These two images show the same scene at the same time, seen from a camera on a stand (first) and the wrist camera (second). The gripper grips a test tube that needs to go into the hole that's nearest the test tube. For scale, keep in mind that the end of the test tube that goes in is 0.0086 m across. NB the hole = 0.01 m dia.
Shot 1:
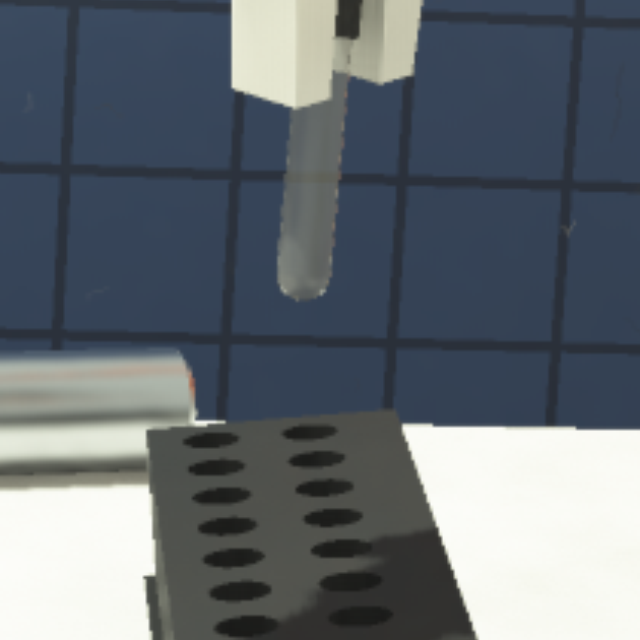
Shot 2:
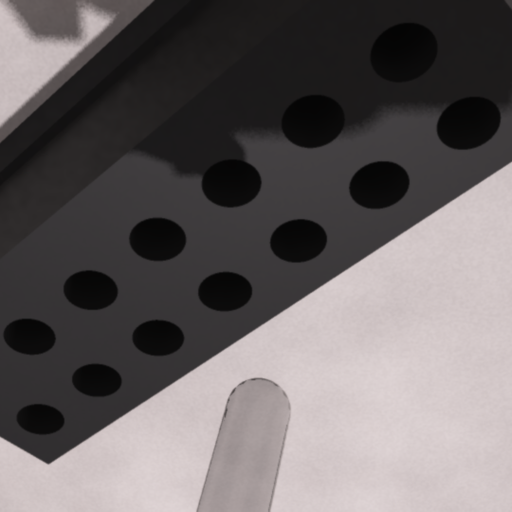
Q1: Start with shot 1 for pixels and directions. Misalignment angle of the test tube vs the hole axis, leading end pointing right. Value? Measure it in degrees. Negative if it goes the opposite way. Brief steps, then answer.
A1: Leading end at x=301, y=299
20 mm back along its center line: x=312, y=175
If it were straight, that would be at x=293, y=177
The difference has a component of 18.7 px right
At about 6.28 px/mm, that's 18.7 / 6.28 = 3.0 mm
Its rear end leans asin(3.0 / 20) = 9° that way, so its leading end points left
Answer: -9
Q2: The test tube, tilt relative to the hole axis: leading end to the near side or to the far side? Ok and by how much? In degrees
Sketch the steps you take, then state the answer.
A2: If it were straight, the test tube would be seen about 76° from end-on
It's seen about 87° from end-on
Its rear end leans 87 - 76 = 11° to the far side, so its leading end points to the near side
Answer: 11 degrees to the near side
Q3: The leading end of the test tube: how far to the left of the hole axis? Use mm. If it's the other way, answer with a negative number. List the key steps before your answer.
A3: Leading end at x=301, y=299, hole at x=341, y=548
Gap along the axis ≈ 41.9 mm
Pushed straight in, it lands at x=315, y=551
Its miss has a component of 26.0 px left
Scale that way ≈ 6.19 px/mm
Offset = 26.0 / 6.19 = 4.2 mm
Answer: 4.2
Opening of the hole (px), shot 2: x=231, y=183
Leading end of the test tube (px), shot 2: x=264, y=386
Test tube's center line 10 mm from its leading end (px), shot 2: x=249, y=445
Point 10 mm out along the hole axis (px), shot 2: x=233, y=221
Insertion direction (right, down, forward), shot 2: [0.00, -0.65, 0.76]
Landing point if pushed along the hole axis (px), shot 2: x=248, y=198
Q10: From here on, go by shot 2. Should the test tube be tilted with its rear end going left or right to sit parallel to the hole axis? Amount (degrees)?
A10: 14 degrees right
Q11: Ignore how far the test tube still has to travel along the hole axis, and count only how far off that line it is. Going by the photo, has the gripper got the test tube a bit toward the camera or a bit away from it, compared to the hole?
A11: A bit away from the camera, 3.3 mm.
